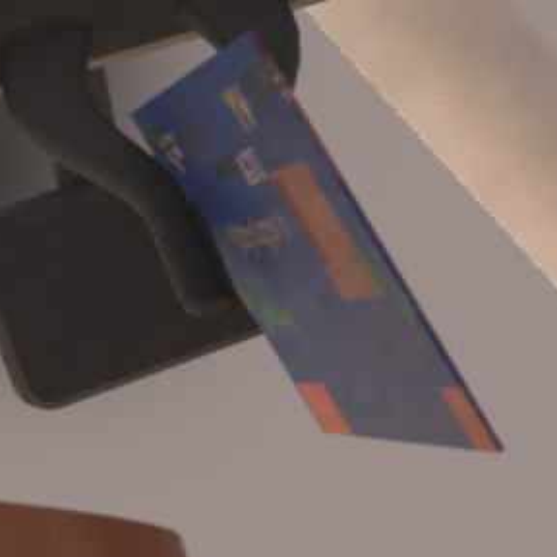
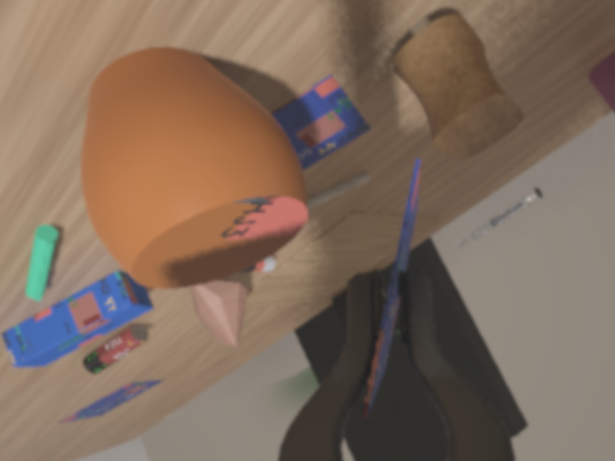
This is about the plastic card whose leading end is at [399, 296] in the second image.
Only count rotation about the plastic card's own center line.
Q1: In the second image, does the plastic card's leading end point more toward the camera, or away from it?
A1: Away

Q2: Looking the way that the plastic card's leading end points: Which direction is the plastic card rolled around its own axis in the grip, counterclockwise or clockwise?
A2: Clockwise

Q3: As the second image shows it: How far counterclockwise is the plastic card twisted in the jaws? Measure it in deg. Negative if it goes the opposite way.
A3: -14

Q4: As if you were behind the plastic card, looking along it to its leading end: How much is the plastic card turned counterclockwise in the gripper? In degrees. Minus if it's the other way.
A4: -14

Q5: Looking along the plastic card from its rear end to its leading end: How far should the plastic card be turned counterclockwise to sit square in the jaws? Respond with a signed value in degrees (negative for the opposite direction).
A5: +14
